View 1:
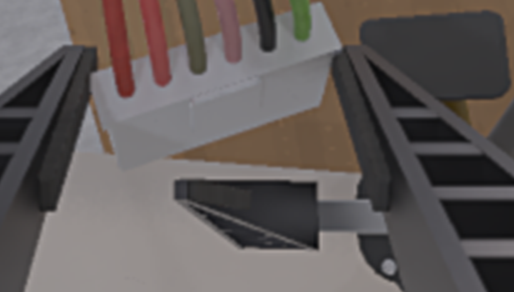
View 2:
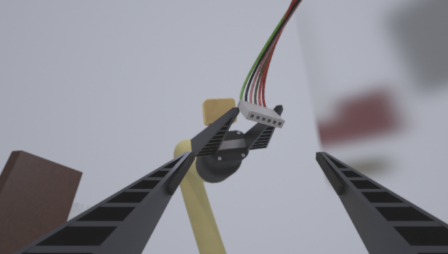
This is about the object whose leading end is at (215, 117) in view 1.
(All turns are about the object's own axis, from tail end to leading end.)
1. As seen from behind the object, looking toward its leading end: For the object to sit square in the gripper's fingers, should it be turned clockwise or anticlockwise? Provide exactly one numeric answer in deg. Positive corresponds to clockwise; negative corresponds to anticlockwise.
19
